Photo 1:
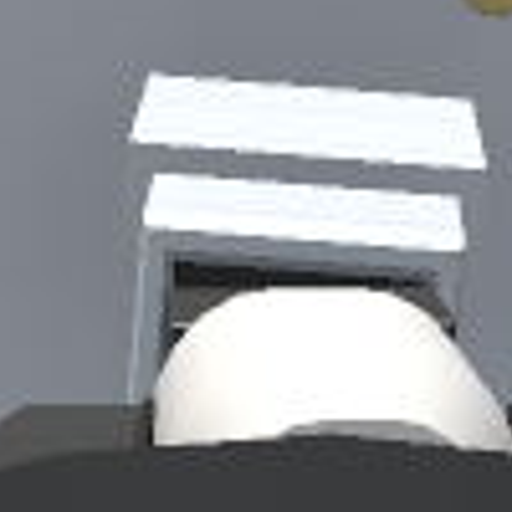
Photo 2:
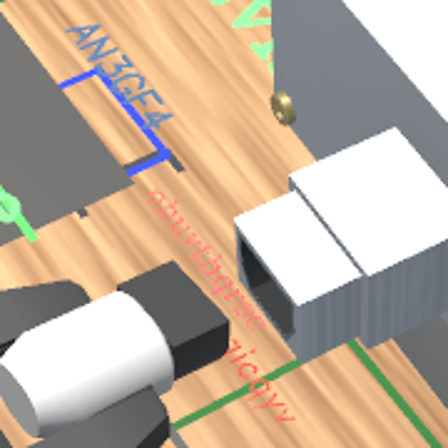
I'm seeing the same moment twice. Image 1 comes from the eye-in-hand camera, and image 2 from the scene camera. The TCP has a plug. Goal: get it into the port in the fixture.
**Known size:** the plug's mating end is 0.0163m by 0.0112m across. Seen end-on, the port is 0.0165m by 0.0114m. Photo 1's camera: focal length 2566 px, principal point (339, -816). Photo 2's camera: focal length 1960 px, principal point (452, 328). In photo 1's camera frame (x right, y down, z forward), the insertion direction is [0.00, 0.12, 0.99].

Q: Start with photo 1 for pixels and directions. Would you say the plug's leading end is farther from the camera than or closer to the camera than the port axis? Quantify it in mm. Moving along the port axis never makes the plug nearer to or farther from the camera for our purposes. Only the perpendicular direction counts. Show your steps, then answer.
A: Photo 1: tip at (297, 385), port at (294, 361)
Photo 2: tip at (201, 313), port at (266, 291)
Let g be the gap along the axis, d the offset away from photo 1's camera, and s the offset to the right in photo 1
s ≈ 0.2 mm
In photo 1 it looks 1.3 mm out along the axis: 0.3 g + 0.95 d = 1.3
In photo 2 it looks 11.0 mm out along the axis: 0.96 g + 0.23 d - 0.17 s = 11.0
Solving: g = 12.1 mm, d = -2.4 mm
Answer: closer, 2.4 mm

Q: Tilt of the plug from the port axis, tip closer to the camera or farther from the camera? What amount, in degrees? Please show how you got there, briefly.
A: Tip at (297, 385)
10 mm back along its center line: (311, 424)
If it were straight, that would be at (294, 446)
The difference has a component of 22.2 px closer to the camera
At about 18.53 px/mm, that's 22.2 / 18.53 = 1.2 mm
Its rear end leans asin(1.2 / 10) = 7° that way, so its tip points farther from the camera
Answer: farther, 7°

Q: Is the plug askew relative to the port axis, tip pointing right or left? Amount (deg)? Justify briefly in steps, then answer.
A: Tip at (297, 385)
10 mm back along its center line: (311, 424)
If it were straight, that would be at (294, 446)
The difference has a component of 16.3 px right
At about 17.62 px/mm, that's 16.3 / 17.62 = 0.9 mm
Its rear end leans asin(0.9 / 10) = 5° that way, so its tip points left
Answer: left, 5°

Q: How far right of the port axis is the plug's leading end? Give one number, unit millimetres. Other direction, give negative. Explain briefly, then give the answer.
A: Tip at (297, 385), port at (294, 361)
Gap along the axis ≈ 12.1 mm
Pushed straight in, it lands at (299, 321)
Its miss has a component of 3.7 px right
Scale that way ≈ 15.34 px/mm
Offset = 3.7 / 15.34 = 0.2 mm
Answer: 0.2

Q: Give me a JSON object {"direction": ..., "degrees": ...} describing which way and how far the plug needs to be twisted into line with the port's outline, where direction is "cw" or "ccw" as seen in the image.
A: {"direction": "cw", "degrees": 4}

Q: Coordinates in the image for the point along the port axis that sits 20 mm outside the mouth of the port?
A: (289, 478)

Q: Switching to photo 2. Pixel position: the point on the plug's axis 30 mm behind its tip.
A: (39, 389)

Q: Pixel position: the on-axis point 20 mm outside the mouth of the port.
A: (159, 342)

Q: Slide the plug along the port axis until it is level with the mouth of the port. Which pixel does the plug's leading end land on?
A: (266, 283)
